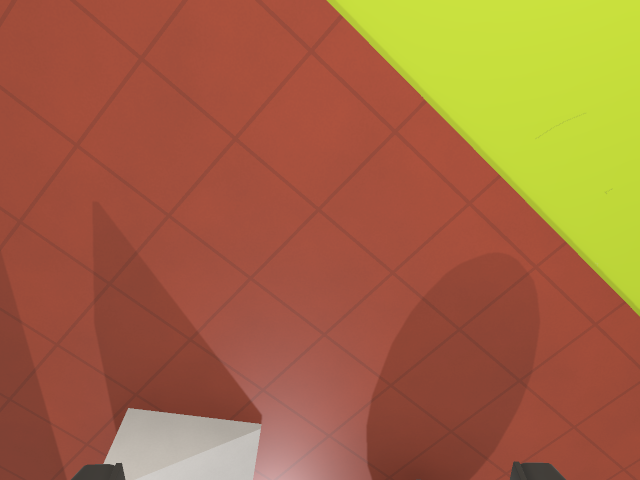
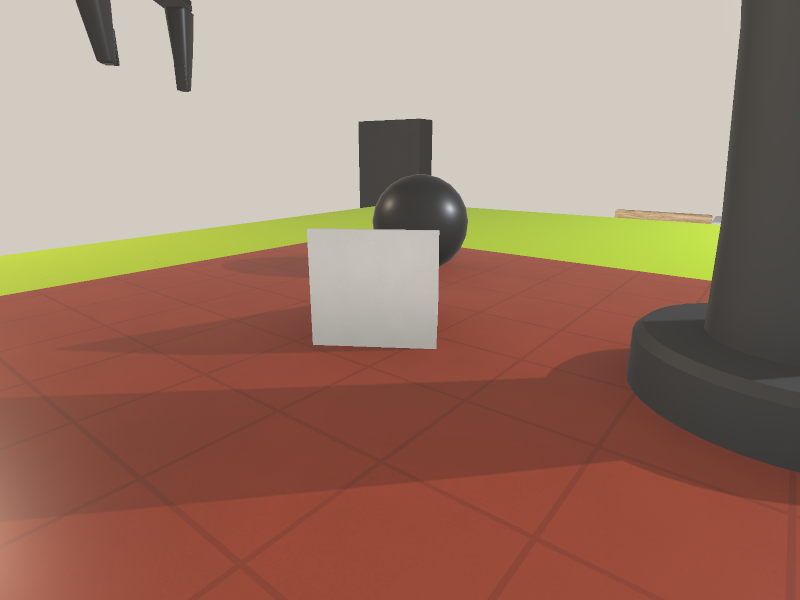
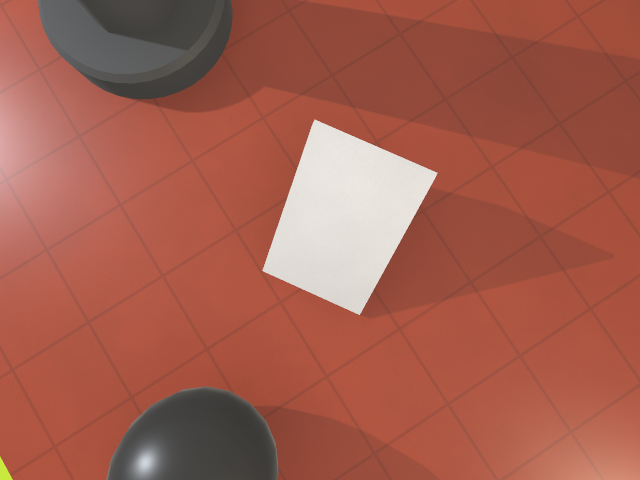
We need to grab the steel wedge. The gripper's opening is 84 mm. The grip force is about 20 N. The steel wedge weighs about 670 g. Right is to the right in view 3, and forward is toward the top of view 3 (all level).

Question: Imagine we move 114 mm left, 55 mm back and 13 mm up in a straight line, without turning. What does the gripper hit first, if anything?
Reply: Nothing
